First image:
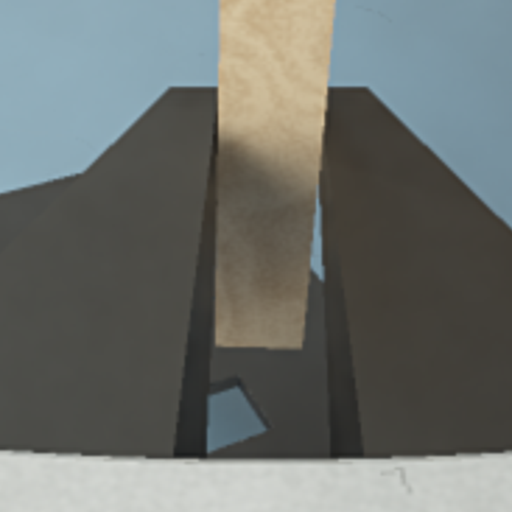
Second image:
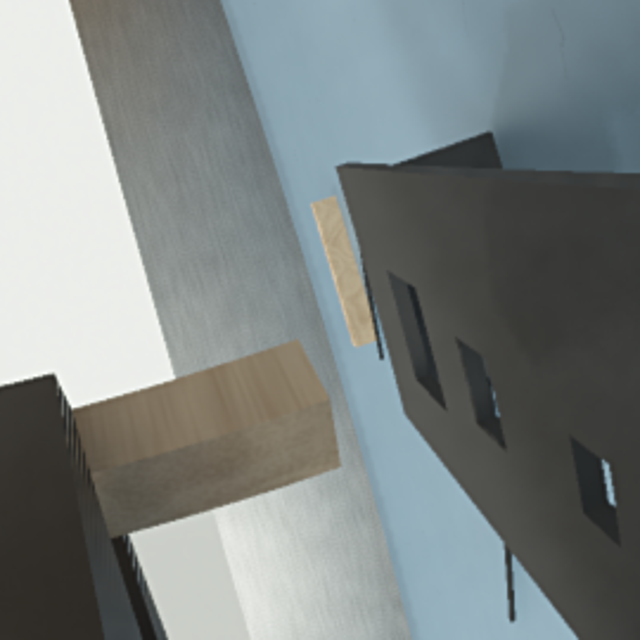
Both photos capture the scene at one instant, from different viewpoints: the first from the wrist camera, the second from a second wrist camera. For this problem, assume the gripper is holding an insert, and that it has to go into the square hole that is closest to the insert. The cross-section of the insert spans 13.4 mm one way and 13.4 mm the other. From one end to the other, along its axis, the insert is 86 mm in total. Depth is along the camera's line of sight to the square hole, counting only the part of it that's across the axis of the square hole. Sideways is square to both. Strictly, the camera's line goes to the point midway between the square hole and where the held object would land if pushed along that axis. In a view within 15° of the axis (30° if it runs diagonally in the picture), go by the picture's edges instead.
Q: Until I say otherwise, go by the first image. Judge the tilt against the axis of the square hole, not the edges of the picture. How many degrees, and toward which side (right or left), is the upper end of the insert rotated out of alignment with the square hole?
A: 2° to the right
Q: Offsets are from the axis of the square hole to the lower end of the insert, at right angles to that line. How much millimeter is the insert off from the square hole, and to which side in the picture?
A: 7 mm to the right
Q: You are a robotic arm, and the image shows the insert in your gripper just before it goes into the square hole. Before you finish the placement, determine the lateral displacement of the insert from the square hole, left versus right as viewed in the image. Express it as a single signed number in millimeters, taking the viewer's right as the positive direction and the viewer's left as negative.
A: +7 mm
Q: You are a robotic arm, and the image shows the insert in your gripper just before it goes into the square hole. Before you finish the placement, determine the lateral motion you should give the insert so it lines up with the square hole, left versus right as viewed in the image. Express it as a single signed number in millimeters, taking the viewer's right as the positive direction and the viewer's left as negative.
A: -7 mm
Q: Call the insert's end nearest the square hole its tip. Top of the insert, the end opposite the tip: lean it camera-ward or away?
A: Away
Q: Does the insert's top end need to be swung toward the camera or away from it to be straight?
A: The top end needs to be swung away from the camera.
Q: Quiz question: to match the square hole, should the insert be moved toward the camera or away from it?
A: Toward it
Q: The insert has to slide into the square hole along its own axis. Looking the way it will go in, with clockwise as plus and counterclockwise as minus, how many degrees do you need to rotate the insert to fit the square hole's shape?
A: -27°
